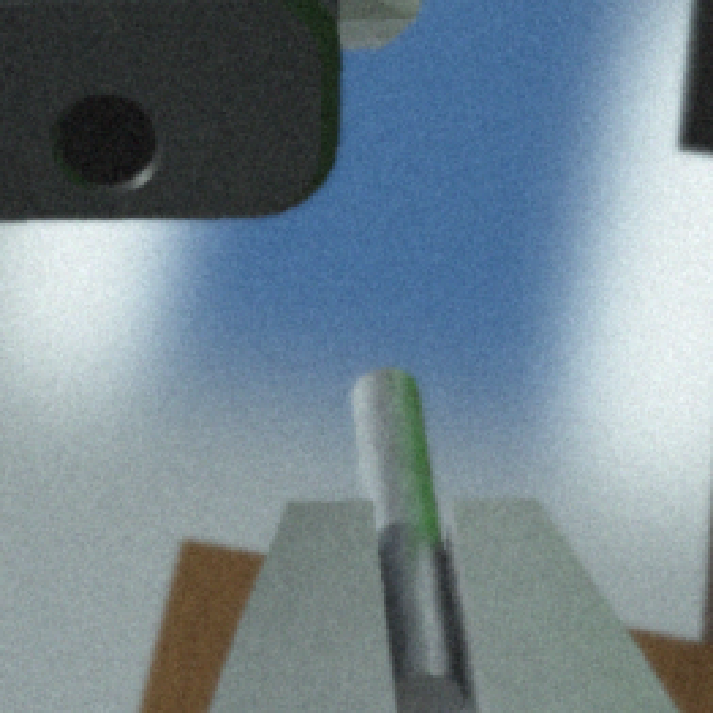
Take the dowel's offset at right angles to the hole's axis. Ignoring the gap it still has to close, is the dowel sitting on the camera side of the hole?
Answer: No

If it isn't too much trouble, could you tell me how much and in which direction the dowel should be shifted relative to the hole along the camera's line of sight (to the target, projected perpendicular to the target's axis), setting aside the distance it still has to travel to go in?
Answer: 25.7 mm toward the camera

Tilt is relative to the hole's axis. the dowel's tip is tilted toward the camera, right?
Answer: yes

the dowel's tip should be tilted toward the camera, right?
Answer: no

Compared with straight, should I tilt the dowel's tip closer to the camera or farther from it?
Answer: Farther from the camera.

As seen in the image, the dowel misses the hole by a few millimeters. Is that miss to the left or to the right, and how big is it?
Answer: To the right, 24.0 mm

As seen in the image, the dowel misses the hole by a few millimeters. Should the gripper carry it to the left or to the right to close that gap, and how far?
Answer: To the left, 24.0 mm

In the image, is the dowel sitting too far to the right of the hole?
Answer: Yes
